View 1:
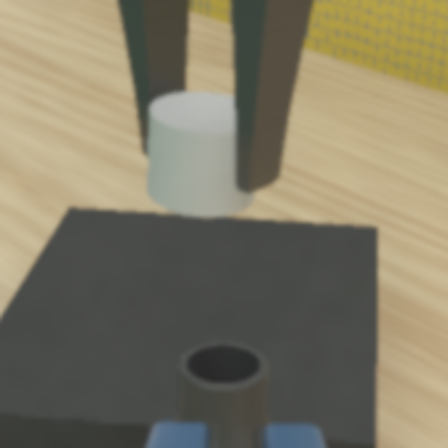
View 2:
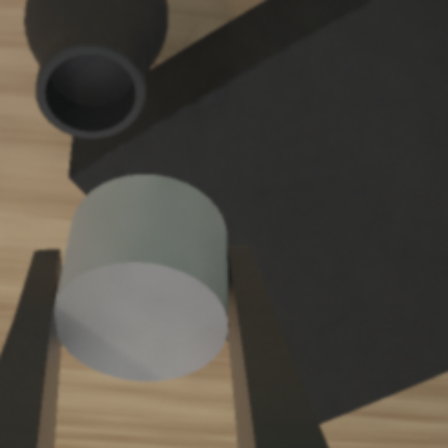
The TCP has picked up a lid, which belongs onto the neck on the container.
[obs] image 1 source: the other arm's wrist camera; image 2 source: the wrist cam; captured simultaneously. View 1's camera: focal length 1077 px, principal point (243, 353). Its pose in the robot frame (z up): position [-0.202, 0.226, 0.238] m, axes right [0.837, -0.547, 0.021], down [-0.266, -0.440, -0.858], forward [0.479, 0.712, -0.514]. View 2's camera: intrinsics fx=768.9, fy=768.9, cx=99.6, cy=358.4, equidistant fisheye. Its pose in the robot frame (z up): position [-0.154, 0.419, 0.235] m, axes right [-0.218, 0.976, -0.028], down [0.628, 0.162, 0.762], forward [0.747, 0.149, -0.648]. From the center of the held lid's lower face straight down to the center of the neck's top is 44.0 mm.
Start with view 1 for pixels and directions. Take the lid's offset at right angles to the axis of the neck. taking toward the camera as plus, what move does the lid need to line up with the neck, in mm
+10.5 mm

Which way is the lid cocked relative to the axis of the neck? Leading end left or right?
left

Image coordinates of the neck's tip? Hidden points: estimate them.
(223, 363)

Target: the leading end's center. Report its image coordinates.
(200, 193)

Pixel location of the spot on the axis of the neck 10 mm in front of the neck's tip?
(223, 331)

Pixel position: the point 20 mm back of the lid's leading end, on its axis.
(206, 117)

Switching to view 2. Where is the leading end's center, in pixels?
(148, 236)

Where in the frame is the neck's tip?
(90, 94)

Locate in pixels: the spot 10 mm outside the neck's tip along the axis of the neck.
(88, 118)

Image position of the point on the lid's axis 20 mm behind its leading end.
(140, 320)

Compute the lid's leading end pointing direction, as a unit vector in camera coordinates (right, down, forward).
[0.11, -0.76, 0.64]

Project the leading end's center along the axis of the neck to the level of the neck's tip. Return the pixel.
(144, 107)

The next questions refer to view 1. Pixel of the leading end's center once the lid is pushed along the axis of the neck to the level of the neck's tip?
(200, 343)

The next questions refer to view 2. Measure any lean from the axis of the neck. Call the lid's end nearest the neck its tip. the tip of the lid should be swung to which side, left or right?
left

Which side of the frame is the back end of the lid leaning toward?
Left
